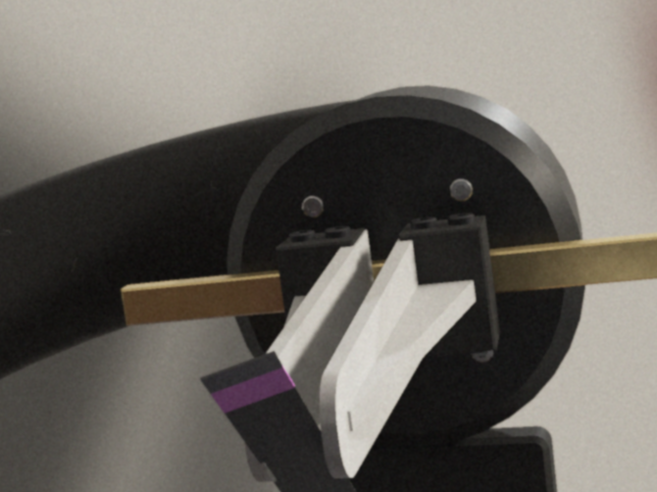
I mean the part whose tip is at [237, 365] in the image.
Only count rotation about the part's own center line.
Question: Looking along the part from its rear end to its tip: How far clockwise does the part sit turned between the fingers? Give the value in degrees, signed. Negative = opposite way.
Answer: 17
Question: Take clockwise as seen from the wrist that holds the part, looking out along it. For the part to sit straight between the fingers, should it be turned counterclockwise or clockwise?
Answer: counterclockwise
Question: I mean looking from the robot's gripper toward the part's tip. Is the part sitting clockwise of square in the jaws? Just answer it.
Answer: yes
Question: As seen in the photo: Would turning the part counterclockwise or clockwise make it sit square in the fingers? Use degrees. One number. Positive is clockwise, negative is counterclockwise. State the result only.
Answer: 17
